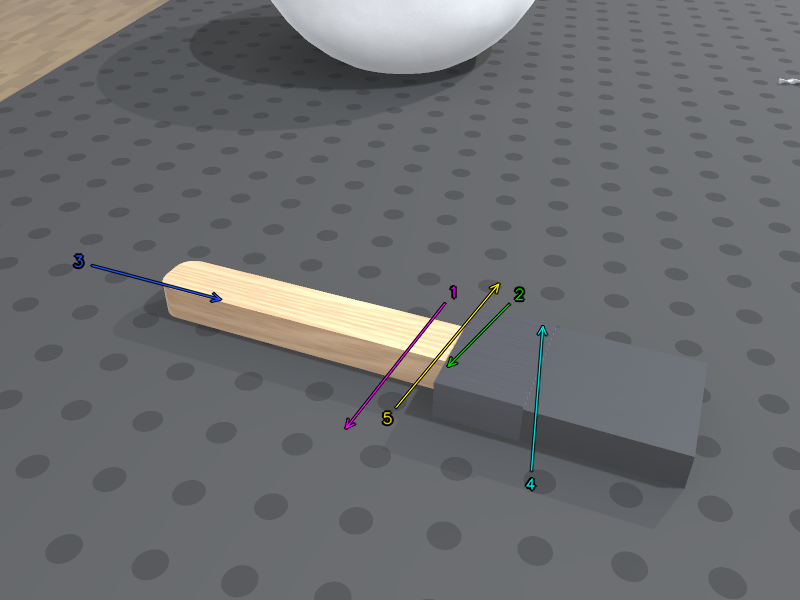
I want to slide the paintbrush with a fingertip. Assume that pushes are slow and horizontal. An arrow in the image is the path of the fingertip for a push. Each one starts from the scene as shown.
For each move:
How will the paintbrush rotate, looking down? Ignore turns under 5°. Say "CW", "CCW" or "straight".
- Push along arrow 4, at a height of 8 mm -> CCW
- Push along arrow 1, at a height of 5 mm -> CCW
